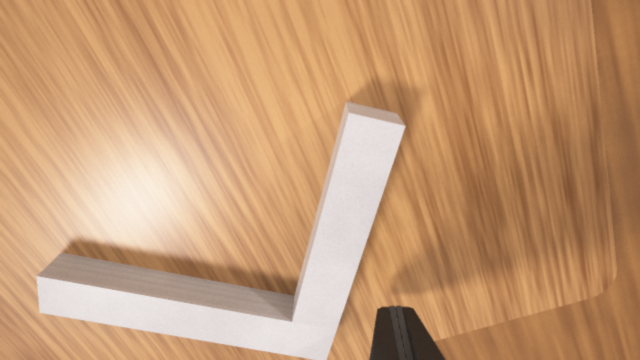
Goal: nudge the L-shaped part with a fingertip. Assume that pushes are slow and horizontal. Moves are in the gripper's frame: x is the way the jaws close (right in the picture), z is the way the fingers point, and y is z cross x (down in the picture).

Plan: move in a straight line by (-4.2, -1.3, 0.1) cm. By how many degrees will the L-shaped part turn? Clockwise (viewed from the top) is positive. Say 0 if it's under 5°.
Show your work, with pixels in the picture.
The push goes from (394, 312) to (280, 287).
In the picture, it goes mostly left.
The center of mass is at (253, 274). Projected to the push's height, it's at (252, 278).
The push's line passes through the center of mass.
Pushing left, through the center of mass, slides it with almost no turn.
Answer: 0

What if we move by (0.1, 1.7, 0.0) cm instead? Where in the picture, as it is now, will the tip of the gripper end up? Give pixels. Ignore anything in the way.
(393, 341)
